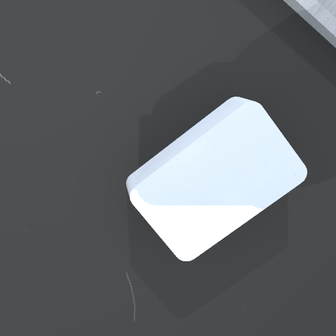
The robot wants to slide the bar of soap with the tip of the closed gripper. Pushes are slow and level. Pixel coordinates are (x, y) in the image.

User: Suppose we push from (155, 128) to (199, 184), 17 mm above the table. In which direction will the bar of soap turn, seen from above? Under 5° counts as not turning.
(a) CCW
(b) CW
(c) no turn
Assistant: a
